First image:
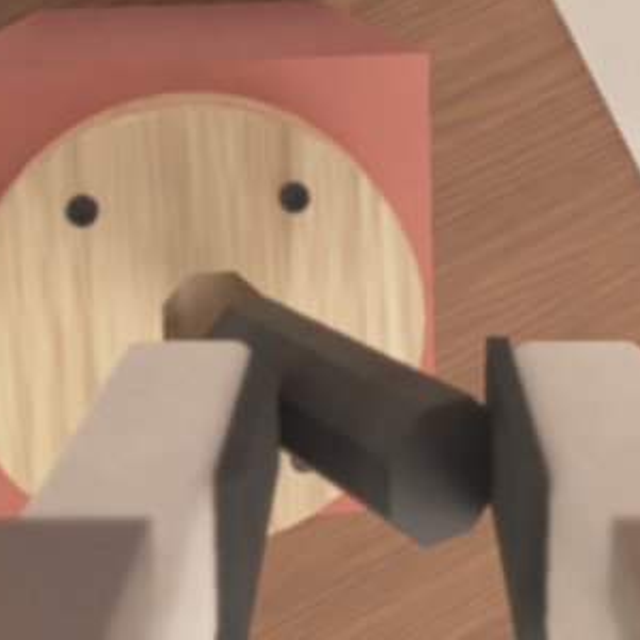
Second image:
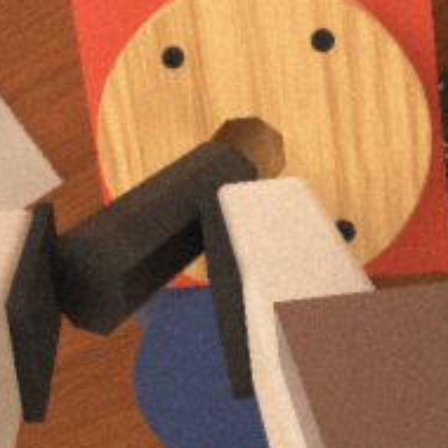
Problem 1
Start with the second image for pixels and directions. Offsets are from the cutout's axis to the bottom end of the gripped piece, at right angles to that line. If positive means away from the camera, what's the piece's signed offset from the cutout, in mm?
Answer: +1.0 mm
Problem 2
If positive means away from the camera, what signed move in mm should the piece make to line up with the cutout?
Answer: -1.0 mm
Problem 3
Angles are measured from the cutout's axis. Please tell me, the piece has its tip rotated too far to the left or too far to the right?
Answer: Too far to the right.
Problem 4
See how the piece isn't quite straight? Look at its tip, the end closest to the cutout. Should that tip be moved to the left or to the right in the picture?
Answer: Left
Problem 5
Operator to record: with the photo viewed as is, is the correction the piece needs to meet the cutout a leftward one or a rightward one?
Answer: Rightward
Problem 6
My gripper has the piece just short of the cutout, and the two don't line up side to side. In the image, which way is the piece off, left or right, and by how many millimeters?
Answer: Left, 3.4 mm
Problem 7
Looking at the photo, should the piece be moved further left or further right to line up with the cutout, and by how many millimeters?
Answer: Further right, 3.4 mm
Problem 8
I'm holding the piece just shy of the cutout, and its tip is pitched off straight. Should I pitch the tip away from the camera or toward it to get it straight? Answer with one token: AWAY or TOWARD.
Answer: AWAY
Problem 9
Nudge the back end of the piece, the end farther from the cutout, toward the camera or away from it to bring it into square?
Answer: Toward the camera
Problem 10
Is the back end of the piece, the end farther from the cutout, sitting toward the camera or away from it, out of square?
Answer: Away from it
